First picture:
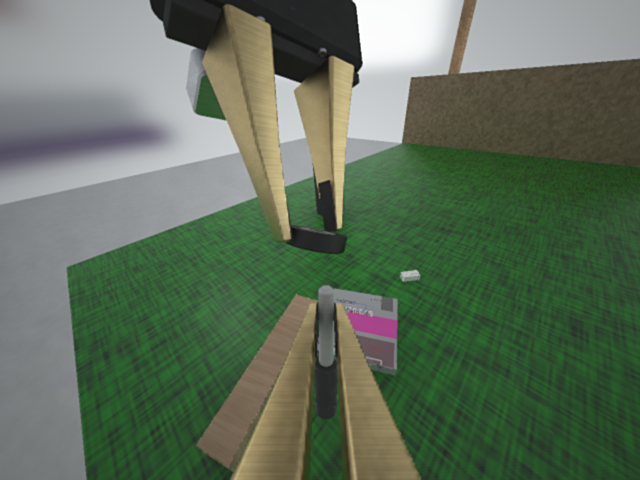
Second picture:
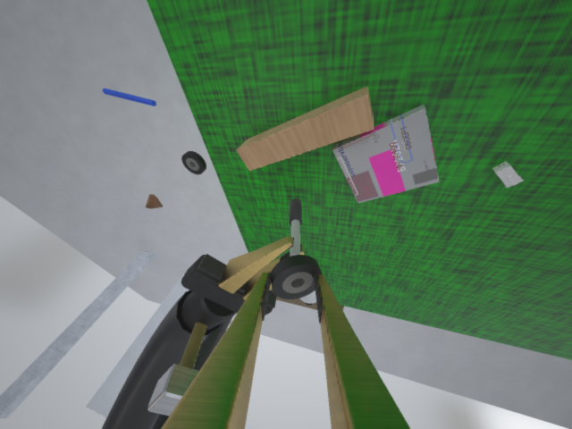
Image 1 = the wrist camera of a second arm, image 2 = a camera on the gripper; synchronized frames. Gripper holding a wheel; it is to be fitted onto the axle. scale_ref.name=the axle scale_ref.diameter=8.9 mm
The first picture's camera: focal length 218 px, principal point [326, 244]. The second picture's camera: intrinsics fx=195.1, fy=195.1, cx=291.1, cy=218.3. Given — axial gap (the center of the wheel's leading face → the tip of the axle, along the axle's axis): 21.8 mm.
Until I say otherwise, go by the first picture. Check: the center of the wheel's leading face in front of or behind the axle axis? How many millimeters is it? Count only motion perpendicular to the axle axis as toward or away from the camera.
behind, 7.2 mm
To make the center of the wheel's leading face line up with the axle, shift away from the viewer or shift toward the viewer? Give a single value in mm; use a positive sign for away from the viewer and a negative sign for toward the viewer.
-7.2
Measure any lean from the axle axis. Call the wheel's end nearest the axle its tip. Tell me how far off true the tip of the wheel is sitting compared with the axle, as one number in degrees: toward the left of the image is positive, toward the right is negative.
11°
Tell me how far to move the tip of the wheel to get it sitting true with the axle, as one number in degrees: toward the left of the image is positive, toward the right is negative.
-11°
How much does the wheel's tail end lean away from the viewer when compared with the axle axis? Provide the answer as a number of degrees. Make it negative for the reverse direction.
9
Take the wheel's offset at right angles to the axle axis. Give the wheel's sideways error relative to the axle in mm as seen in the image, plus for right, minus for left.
-6.6 mm
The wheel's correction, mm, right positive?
6.6 mm
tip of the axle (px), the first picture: [326, 287]
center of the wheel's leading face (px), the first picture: [314, 246]
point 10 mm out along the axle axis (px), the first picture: [326, 271]
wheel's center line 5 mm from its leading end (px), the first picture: [315, 238]
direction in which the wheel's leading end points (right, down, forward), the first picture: [-0.19, 0.97, 0.12]
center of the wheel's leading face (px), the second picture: [294, 272]
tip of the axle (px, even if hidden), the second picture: [295, 259]
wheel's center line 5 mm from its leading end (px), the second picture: [296, 277]
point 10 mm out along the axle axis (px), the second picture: [294, 268]
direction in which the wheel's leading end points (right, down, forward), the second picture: [-0.23, -0.55, 0.80]
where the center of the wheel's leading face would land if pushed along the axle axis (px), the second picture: [294, 250]
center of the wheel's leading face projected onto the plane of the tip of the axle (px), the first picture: [314, 281]
